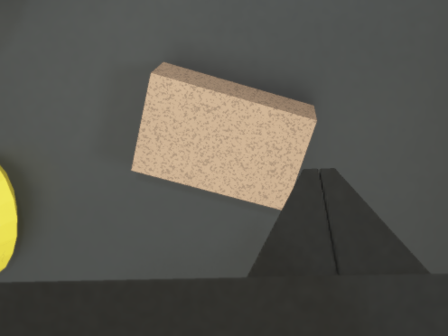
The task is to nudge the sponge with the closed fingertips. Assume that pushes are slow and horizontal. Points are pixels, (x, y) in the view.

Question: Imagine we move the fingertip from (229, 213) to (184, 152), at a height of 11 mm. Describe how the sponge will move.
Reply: It slides, and turns clockwise by about 20° (seen from above).
